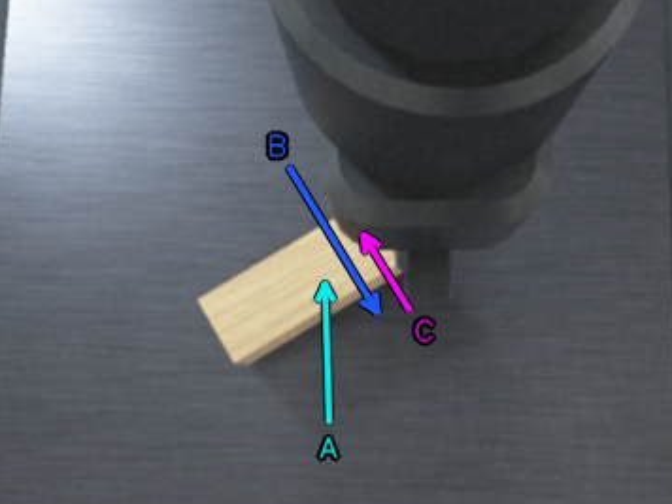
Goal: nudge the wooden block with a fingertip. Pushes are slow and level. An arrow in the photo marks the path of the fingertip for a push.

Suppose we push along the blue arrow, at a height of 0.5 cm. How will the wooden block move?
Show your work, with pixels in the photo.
The push goes from (289, 168) to (376, 311).
In the photo, it goes mostly down.
The center of mass is at (309, 282).
The push's line passes right of the center of mass.
Pushing down, right of the center of mass, turns it clockwise.
Answer: It slides, and turns clockwise by about 65° (seen from above).
